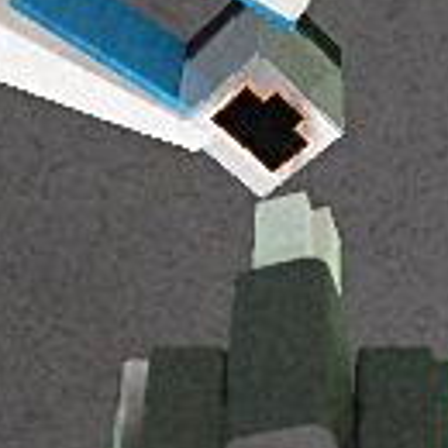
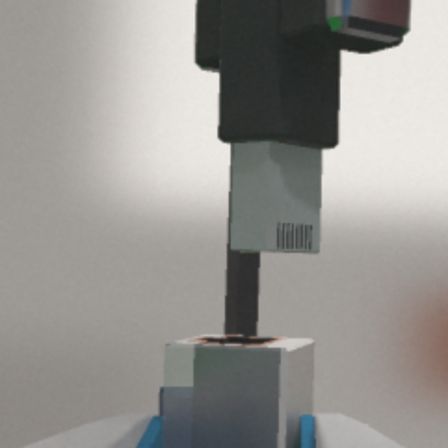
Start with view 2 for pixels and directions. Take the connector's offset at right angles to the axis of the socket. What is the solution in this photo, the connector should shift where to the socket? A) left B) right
A

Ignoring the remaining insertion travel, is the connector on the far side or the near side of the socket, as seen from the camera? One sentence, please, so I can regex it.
It is on the far side.

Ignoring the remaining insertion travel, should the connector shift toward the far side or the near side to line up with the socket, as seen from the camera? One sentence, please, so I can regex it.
It should shift toward the near side.

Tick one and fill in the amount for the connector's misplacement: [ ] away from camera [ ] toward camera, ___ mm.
Away from camera, 7.9 mm
